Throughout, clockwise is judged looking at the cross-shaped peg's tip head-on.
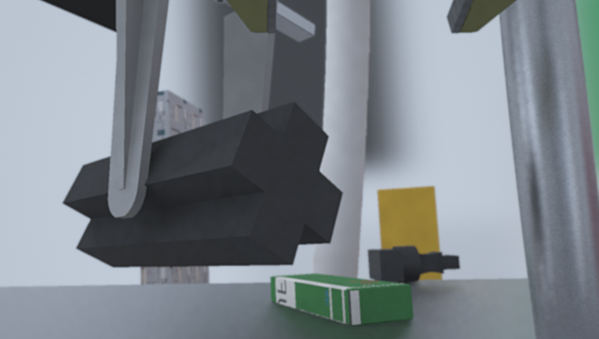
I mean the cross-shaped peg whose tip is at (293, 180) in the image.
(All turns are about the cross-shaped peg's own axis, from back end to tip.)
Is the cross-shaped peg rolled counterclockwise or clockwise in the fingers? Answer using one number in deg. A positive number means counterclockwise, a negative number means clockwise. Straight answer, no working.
-21.1
